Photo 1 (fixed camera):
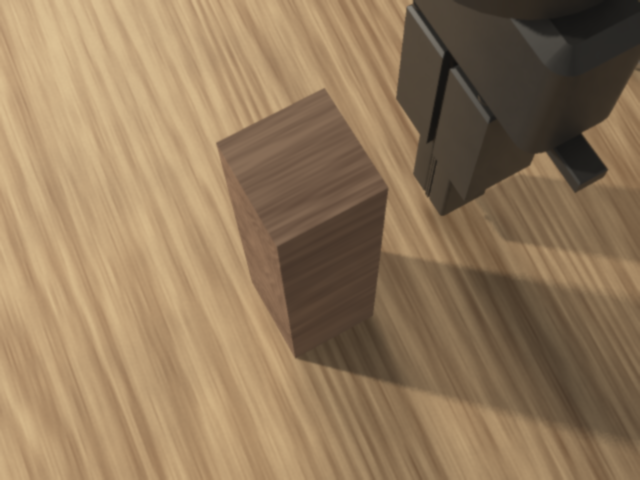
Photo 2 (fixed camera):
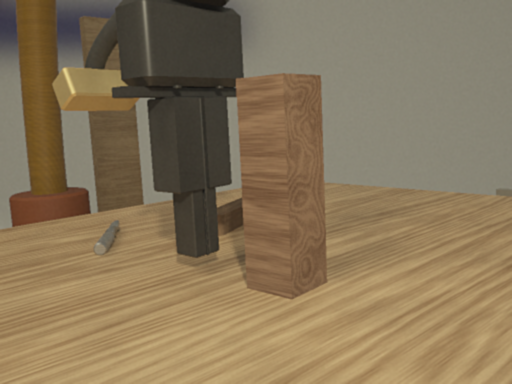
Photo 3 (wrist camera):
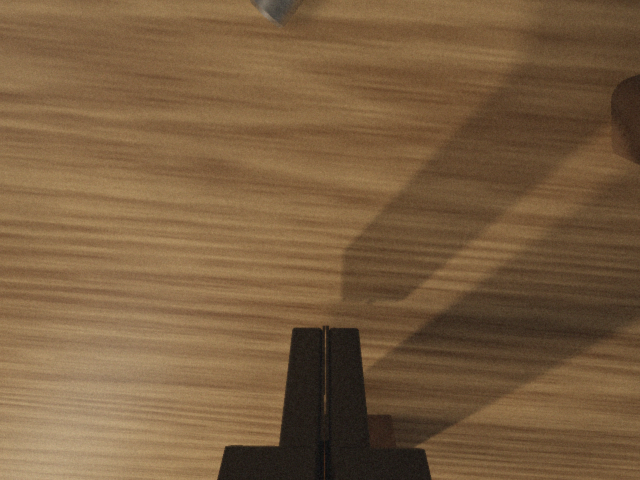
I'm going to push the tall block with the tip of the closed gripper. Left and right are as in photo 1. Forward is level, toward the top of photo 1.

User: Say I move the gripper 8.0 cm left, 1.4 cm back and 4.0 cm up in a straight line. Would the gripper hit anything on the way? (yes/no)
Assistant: yes
